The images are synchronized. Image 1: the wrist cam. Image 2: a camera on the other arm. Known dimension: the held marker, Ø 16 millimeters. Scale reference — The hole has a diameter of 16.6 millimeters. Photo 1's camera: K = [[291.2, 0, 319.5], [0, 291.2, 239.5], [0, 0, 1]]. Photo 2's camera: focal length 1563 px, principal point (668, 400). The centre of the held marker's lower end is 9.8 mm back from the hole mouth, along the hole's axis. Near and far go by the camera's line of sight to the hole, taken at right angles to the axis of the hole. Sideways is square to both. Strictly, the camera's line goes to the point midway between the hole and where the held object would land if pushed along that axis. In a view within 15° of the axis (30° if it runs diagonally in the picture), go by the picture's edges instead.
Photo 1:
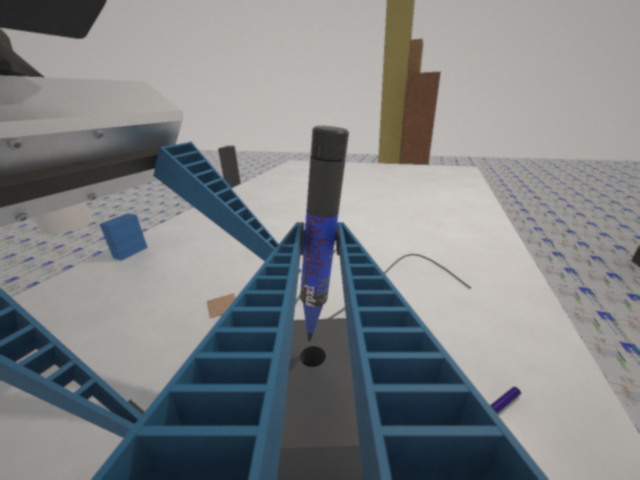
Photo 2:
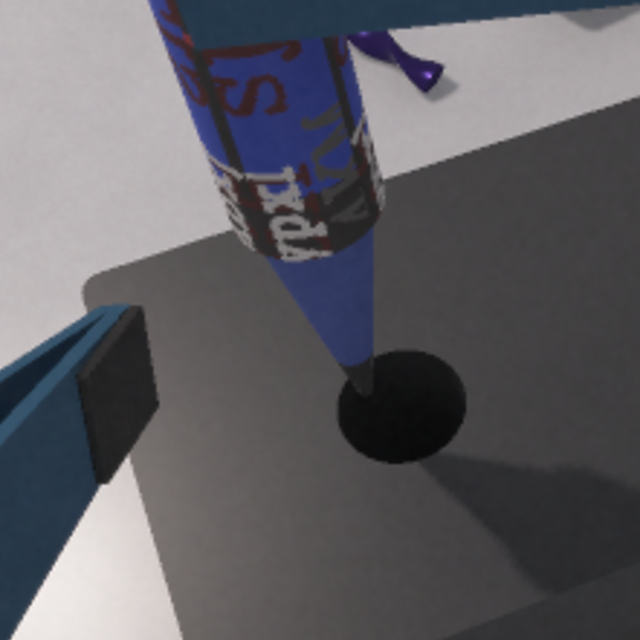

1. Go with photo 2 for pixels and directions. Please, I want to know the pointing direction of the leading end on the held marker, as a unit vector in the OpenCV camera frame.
[0.02, 0.57, 0.82]
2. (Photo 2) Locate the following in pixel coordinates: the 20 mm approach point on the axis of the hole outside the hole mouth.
(377, 326)
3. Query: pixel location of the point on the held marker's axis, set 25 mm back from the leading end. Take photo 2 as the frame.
(325, 259)
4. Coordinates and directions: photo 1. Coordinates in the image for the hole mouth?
(312, 356)
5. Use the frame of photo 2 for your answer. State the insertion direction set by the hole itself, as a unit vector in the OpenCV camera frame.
[-0.01, 0.47, 0.88]
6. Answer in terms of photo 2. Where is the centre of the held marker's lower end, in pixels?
(365, 391)
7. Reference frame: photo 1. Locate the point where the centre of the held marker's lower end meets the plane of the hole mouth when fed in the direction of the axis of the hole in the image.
(310, 351)
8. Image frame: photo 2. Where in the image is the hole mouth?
(401, 405)
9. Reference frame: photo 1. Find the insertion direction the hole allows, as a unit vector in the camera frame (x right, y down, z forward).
[0.03, 0.89, 0.45]
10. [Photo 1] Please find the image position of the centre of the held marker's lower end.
(309, 340)
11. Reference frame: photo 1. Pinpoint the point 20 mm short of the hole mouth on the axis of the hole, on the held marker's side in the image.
(311, 332)
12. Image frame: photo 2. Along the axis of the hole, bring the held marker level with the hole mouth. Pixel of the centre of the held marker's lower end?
(378, 427)
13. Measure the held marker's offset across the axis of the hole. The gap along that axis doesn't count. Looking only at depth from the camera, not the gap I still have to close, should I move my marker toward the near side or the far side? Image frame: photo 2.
Toward the far side.
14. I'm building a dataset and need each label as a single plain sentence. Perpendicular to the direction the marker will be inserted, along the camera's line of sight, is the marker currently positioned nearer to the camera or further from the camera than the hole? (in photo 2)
It is positioned nearer to the camera.
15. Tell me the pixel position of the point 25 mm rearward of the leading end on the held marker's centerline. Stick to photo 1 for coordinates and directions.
(312, 309)
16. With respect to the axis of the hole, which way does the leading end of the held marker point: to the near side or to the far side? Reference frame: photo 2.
Near side
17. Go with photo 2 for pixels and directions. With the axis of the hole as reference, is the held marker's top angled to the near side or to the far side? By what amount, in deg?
Far side, 7 deg
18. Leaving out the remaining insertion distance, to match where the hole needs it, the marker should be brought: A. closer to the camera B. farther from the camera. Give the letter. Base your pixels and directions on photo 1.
A
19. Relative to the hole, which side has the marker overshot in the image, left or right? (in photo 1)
Left
